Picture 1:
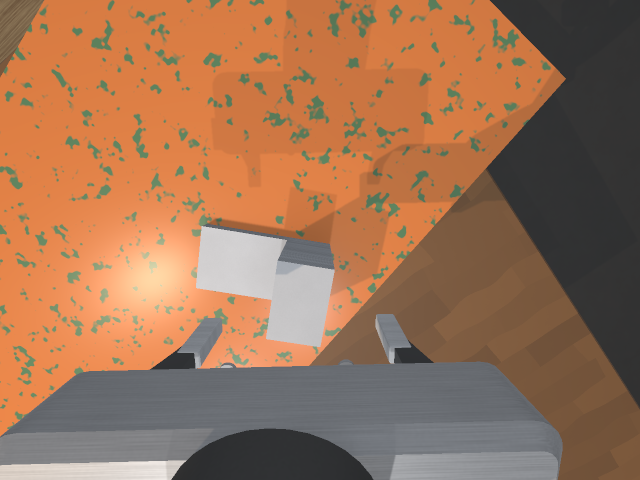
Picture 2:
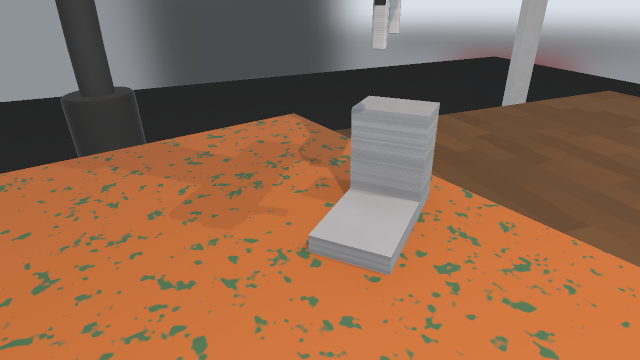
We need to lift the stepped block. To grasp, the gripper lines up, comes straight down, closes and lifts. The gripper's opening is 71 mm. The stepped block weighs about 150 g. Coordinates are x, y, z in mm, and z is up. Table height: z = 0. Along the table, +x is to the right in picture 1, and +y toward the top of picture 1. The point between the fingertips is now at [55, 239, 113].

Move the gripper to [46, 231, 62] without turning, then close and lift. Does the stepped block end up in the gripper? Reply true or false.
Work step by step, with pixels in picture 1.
Open fingertips: [232, 298] and [345, 296]
Their height above the table: 62 mm
Way in: clear.
The fingers overlap it by 10 mm from their tips.
Width at the pads: 35 mm
Once gripped, the pads press on it about 10° from head-on.
Weight: about 150 g
Center of mass: [286, 278], 13 mm horizontally from the middle of where it's gripped
The pads can hold that.
Answer: true
